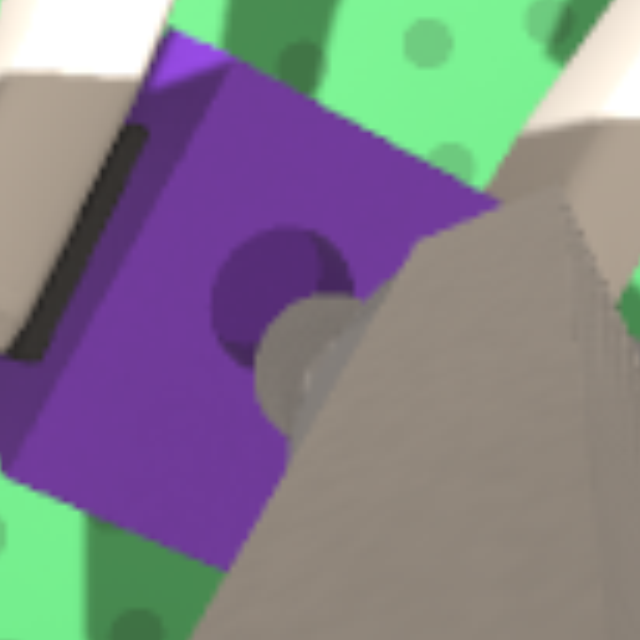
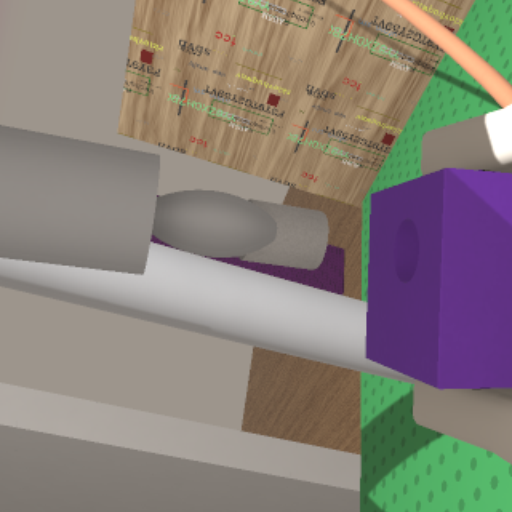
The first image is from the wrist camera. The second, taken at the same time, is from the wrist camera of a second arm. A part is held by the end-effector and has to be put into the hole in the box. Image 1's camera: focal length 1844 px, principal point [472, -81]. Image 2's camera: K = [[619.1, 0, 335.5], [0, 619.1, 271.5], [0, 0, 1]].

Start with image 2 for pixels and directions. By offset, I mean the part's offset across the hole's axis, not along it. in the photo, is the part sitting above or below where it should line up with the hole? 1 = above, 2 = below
1
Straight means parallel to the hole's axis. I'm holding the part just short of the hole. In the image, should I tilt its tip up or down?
Up
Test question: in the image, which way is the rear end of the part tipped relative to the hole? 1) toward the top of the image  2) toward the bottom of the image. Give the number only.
1
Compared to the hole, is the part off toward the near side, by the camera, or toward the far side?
Toward the far side, 1 mm.
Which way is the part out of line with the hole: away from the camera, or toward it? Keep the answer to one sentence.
It is out of line away from the camera.
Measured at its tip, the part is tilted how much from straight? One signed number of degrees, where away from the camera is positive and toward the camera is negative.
+4°
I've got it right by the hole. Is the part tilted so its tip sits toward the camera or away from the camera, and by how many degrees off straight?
Tip away from the camera, 4°
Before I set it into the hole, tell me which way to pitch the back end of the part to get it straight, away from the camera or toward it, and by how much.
Away from the camera by 4°
